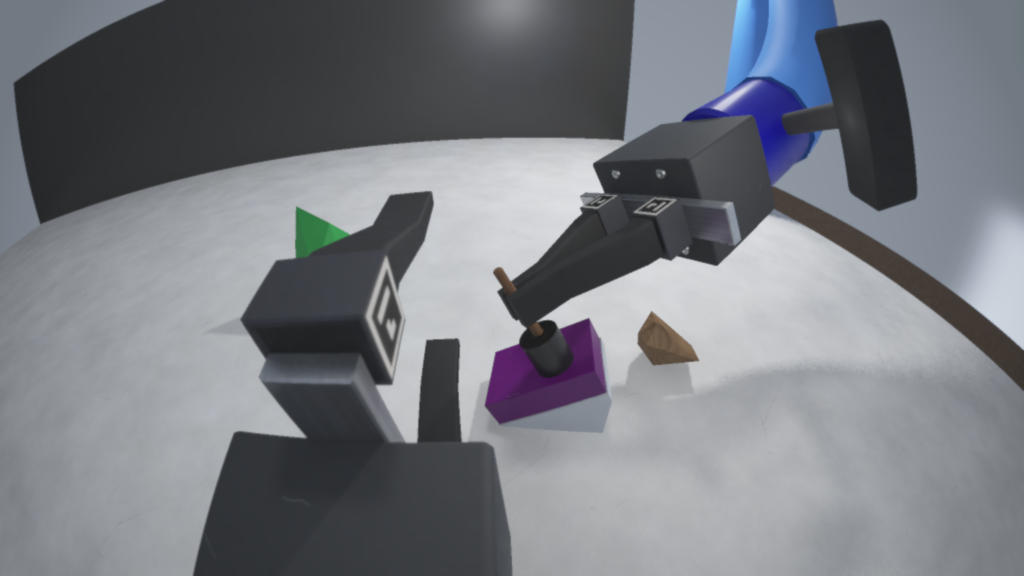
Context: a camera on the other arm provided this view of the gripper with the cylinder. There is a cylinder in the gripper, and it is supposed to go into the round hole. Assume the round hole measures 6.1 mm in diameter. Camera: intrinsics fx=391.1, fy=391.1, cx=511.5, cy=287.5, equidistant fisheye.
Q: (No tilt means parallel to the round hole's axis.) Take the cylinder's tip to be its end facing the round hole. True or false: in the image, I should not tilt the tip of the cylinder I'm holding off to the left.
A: False
